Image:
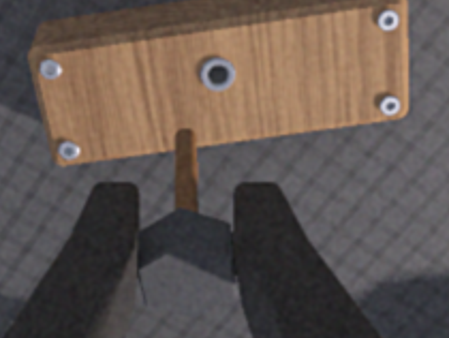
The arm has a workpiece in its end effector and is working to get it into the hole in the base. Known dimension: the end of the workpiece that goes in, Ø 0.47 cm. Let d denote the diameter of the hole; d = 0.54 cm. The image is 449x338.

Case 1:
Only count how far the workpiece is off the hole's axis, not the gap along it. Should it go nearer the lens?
No

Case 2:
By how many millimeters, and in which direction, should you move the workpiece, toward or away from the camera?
4 mm away from the camera

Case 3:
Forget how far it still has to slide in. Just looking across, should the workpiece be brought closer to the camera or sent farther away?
farther away

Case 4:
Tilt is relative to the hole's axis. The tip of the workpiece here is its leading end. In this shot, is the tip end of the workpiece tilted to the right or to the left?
It's tilted to the right.

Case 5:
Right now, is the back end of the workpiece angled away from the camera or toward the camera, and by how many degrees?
Away from the camera, 12.9 degrees

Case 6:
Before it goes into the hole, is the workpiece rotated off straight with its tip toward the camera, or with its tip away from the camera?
It's rotated with its tip toward the camera.

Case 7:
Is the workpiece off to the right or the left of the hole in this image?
The left

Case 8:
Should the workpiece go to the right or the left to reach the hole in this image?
The right
